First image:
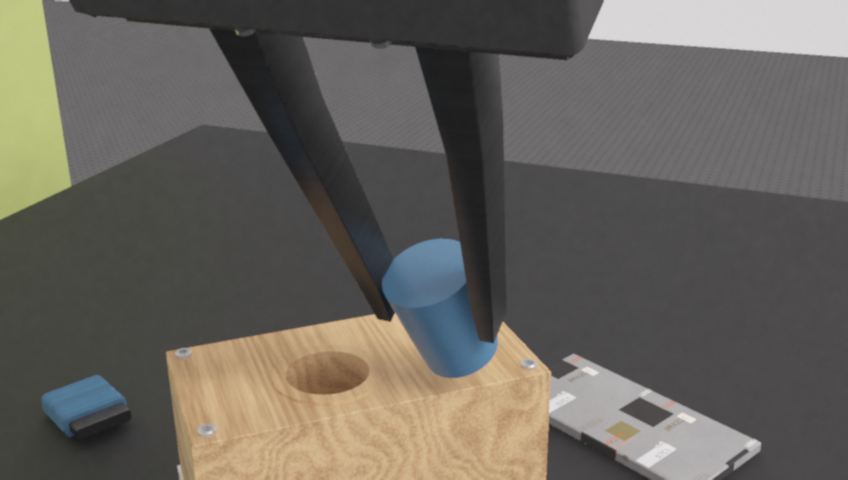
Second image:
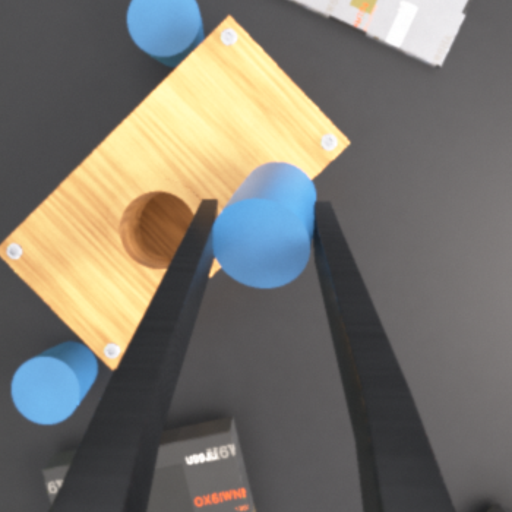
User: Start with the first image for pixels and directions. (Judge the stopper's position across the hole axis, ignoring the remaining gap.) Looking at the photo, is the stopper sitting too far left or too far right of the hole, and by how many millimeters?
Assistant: Too far right, 44 mm
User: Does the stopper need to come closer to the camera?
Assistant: No.
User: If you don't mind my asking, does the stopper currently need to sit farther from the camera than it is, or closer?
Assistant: farther
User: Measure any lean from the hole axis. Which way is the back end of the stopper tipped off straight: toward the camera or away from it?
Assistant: The back end is tipped toward the camera.
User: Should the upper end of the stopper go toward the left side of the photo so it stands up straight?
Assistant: No
